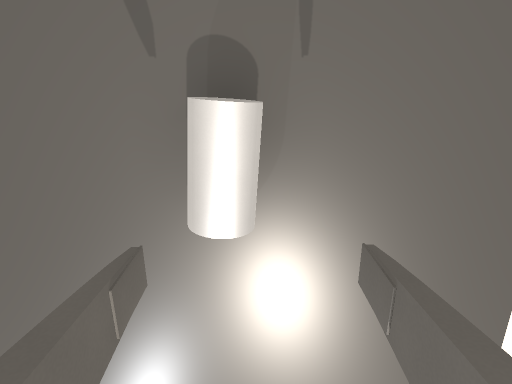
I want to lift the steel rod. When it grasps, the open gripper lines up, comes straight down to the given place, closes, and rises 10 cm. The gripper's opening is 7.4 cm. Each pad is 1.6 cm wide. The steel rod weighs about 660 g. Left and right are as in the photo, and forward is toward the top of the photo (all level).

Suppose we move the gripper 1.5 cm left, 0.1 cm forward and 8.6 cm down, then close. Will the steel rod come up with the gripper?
Yes
